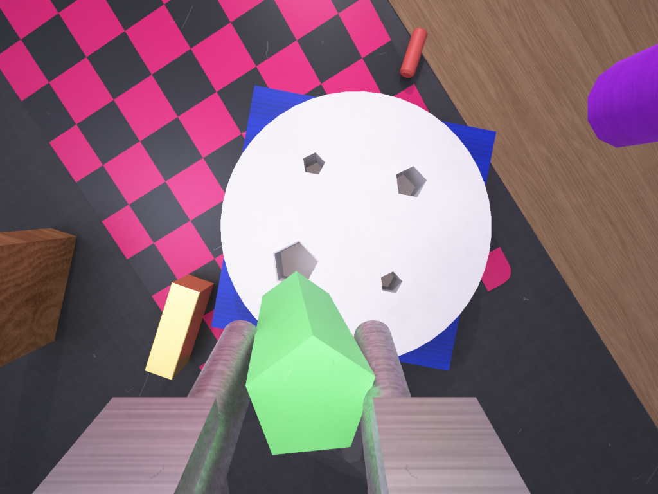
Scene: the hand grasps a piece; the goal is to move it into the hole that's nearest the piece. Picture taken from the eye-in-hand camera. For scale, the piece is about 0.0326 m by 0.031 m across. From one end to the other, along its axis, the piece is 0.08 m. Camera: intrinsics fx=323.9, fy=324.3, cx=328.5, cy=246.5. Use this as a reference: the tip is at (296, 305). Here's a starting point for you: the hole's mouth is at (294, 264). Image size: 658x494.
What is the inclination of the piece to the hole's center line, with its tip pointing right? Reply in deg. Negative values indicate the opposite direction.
-8.4
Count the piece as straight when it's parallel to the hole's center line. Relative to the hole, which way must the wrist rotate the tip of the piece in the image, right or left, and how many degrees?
Right, 8.4 degrees
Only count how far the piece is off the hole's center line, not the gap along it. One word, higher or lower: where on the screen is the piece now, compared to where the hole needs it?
lower
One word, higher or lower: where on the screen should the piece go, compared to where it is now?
higher
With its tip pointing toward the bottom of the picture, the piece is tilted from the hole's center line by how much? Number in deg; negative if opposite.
-5.7
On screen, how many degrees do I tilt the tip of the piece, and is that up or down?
5.7°, down
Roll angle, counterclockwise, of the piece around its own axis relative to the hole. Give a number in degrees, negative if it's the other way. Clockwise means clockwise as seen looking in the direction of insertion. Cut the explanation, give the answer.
10.4
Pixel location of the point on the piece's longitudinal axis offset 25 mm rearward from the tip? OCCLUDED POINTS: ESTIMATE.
(299, 323)
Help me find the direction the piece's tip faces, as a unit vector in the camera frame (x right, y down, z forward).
[-0.15, -0.13, 0.98]
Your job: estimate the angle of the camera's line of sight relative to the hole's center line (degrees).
7.5
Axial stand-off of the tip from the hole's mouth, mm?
Unclear from nearly end-on: probably 73 to 98 mm. A side view would help.
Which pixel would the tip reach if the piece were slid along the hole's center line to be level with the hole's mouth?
(307, 281)
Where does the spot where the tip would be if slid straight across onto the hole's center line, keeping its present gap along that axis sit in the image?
(277, 279)
